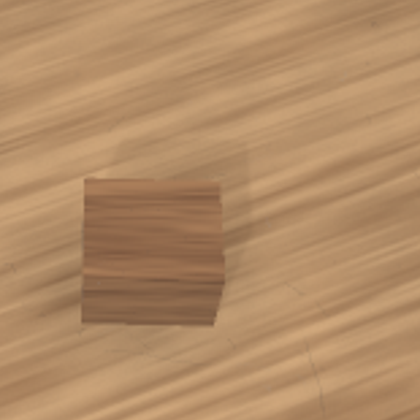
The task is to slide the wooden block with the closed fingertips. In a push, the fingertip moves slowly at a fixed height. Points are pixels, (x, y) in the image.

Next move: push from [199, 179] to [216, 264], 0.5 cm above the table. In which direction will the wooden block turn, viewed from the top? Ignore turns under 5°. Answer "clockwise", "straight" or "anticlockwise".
clockwise
